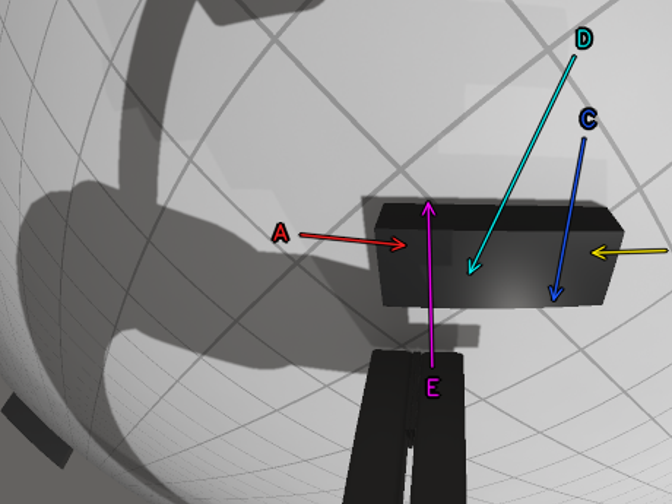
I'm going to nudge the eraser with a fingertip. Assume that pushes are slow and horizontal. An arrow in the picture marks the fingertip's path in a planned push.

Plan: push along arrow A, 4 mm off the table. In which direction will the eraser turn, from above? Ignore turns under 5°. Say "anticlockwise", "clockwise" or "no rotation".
no rotation
